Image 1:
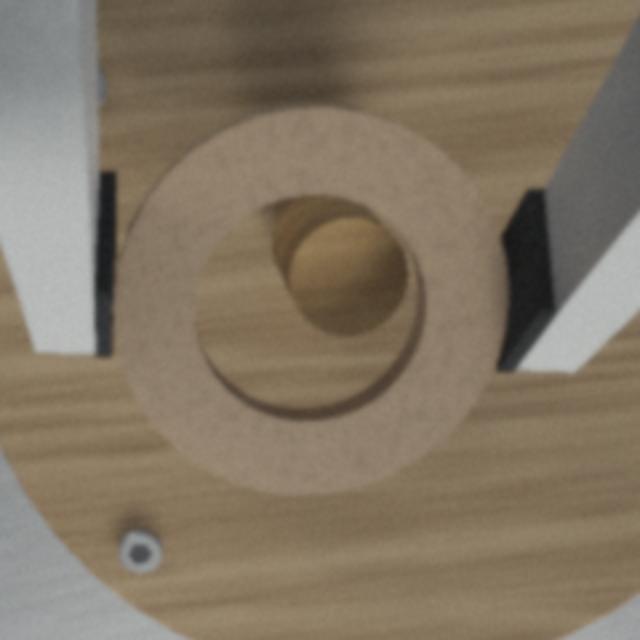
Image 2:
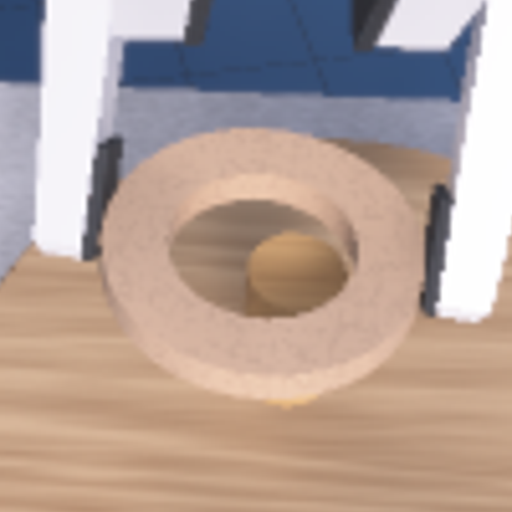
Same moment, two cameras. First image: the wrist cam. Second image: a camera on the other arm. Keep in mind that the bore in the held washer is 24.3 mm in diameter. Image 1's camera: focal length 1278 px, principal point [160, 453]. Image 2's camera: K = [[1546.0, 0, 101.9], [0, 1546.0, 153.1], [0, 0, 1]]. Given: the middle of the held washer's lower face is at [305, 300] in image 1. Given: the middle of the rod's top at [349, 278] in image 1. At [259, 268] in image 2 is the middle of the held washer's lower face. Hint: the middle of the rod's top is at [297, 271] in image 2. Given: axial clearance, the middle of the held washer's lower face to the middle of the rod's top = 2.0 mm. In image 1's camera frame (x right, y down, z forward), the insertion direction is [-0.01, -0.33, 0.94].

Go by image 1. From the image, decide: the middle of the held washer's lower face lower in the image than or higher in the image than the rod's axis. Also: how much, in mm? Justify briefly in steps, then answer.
Leading end at [305, 300], rod at [349, 278]
Gap along the axis ≈ 2.0 mm
Pushed straight on, it lands at [303, 296]
Its miss has a component of 18.7 px down in the image
Scale that way ≈ 9.03 px/mm
Offset = 18.7 / 9.03 = 2.1 mm
Final answer: lower, 2.1 mm
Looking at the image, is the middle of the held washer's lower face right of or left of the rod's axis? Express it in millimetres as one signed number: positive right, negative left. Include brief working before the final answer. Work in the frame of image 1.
Leading end at [305, 300], rod at [349, 278]
Gap along the axis ≈ 2.0 mm
Pushed straight on, it lands at [303, 296]
Its miss has a component of 45.4 px left
Scale that way ≈ 9.14 px/mm
Offset = 45.4 / 9.14 = 5.0 mm
Final answer: -5.0
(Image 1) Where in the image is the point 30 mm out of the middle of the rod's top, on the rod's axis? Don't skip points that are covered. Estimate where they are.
[400, 348]
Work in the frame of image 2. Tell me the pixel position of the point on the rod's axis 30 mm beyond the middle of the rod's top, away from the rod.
[322, 107]
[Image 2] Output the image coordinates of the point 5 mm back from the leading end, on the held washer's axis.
[262, 243]
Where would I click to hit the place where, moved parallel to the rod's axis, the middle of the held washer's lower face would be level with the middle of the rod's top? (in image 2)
[258, 278]
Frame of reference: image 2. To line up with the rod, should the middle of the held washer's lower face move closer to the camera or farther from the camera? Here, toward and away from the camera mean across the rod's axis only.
farther
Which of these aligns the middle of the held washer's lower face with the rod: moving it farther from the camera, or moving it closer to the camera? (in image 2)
farther
